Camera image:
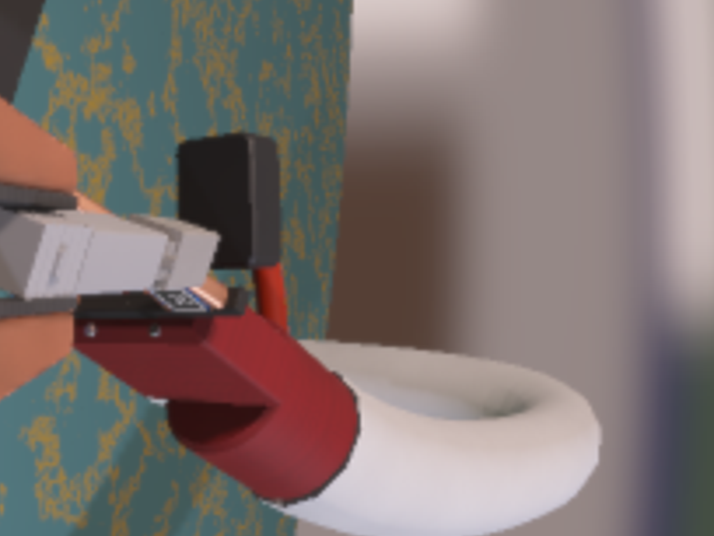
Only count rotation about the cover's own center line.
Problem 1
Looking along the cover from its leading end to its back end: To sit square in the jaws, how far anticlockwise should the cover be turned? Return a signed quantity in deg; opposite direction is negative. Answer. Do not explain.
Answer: -18

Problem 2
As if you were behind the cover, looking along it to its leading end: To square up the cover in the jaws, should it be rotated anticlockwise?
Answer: yes

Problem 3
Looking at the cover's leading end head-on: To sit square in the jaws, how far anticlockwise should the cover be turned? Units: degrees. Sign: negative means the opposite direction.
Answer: -18

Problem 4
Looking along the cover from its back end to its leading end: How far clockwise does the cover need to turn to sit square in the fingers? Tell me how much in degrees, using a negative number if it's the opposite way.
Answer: -18

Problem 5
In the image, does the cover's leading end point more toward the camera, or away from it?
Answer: away
